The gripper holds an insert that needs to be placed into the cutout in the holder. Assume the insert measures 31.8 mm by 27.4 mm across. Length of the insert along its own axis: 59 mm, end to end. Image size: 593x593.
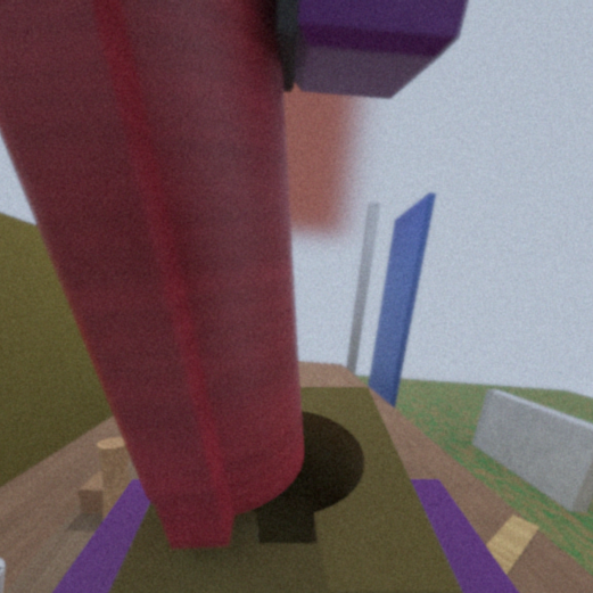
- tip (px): (225, 456)
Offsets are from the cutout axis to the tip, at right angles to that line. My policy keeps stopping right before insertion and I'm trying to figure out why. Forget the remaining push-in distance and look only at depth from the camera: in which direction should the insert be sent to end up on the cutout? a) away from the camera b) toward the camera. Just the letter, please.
a
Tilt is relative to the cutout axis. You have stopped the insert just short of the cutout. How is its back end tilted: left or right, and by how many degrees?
Left, 4°
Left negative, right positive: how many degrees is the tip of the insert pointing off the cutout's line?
4°
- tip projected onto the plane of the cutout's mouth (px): (226, 463)
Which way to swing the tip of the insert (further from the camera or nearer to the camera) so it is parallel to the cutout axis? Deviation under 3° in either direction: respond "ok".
further
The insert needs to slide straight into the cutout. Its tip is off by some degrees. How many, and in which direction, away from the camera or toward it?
4 degrees, toward the camera.
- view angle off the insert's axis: 54°
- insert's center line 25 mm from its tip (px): (193, 308)
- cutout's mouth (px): (285, 451)
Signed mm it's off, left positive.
10.8 mm
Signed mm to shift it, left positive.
-10.8 mm
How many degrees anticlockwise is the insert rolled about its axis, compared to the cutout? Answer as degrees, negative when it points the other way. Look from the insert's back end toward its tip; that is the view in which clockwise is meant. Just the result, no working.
0
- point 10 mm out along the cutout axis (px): (285, 406)
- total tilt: 5°
